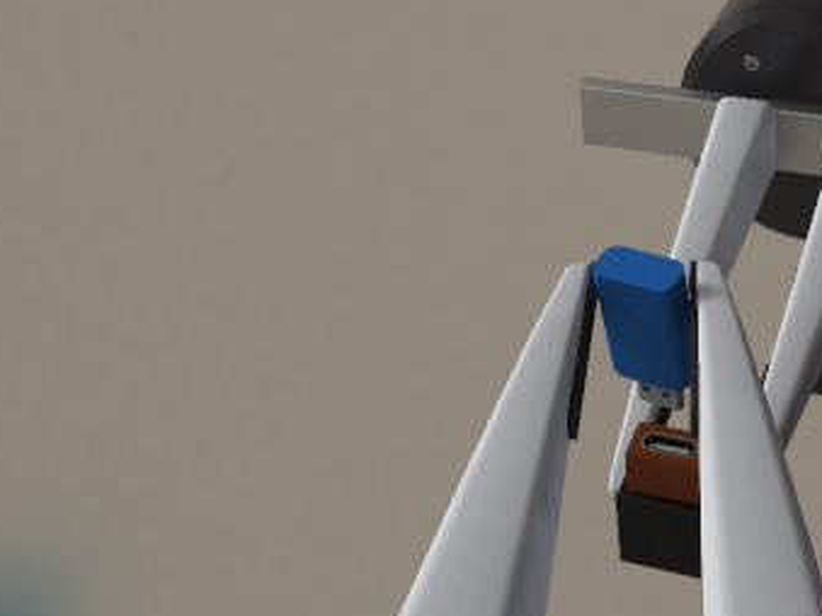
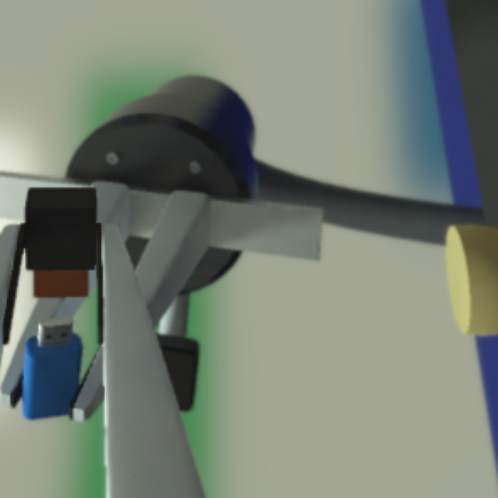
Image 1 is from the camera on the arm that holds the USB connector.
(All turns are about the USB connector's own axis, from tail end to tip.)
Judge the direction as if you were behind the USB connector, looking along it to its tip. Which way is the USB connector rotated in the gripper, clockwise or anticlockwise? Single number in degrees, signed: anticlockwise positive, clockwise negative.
-28
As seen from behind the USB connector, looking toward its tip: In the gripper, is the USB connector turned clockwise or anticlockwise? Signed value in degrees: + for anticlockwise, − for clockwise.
-28
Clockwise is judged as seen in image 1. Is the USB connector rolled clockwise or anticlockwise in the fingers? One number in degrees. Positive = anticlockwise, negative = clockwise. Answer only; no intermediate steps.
-28
